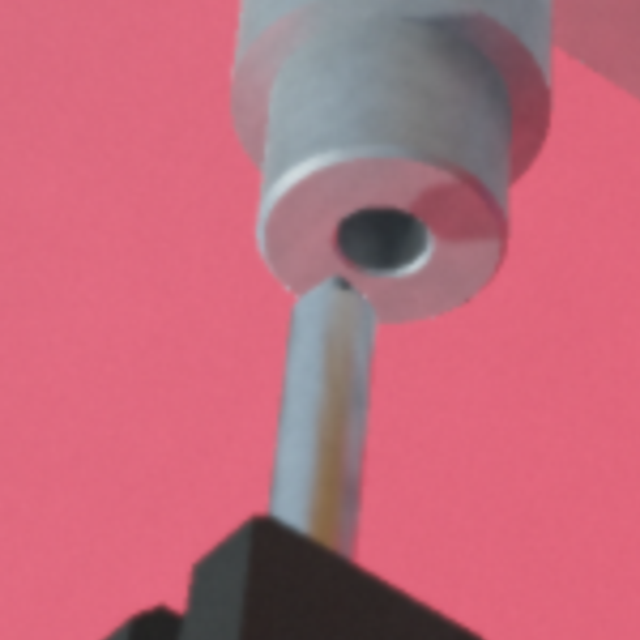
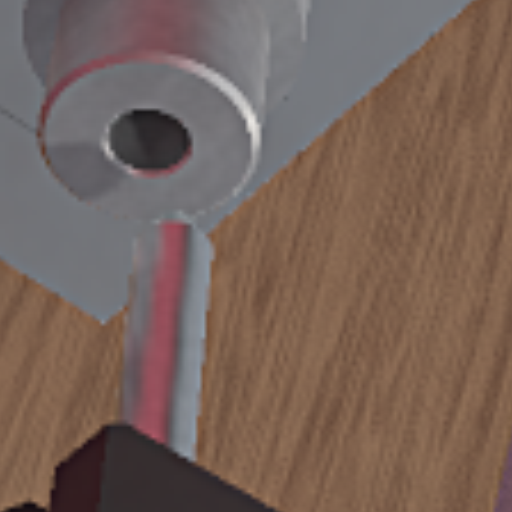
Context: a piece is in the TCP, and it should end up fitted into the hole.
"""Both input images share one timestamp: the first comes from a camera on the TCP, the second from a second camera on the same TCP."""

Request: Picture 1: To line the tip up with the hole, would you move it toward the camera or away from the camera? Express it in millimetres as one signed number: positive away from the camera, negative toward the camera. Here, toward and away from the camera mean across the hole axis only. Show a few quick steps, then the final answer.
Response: Picture 1: tip at (337, 282), hole at (382, 242)
Picture 2: tip at (176, 216), hole at (148, 143)
Let g be the gap along the axis, d the offset away from picture 1's camera, and s the offset to the right in picture 1
s ≈ -2.0 mm
In picture 1 it looks 2.0 mm out along the axis: 0.72 g + 0.7 d + 0.01 s = 2.0
In picture 2 it looks 3.6 mm out along the axis: 0.66 g - 0.75 d + 0.05 s = 3.6
Solving: g = 4.1 mm, d = -1.3 mm
Answer: 1.3
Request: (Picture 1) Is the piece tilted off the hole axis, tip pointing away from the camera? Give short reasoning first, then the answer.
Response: If it were straight, the piece would be seen about 47° from end-on
It's seen about 45° from end-on
Its tail end leans 47 - 45 = 2° toward the camera, so its tip points away from the camera
Answer: yes
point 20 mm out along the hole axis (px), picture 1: (360, 580)
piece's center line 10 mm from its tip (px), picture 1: (321, 443)
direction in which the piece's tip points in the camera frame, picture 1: [0.02, -0.57, 0.82]
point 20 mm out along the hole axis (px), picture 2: (108, 418)
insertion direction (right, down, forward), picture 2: [0.04, -0.54, 0.84]
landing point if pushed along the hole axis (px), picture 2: (183, 165)
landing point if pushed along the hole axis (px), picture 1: (342, 219)
